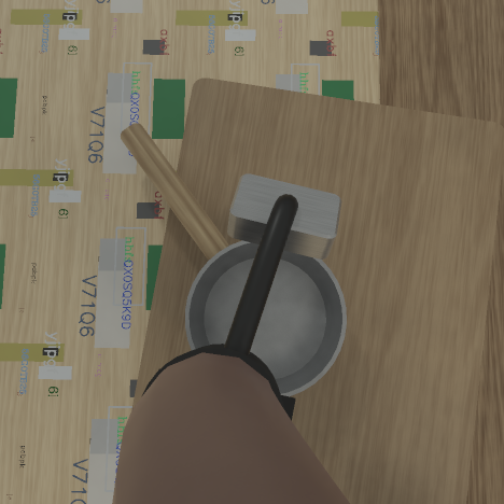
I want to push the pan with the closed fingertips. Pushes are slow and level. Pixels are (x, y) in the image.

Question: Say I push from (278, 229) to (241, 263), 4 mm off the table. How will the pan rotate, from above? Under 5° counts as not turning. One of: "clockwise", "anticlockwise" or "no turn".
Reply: anticlockwise
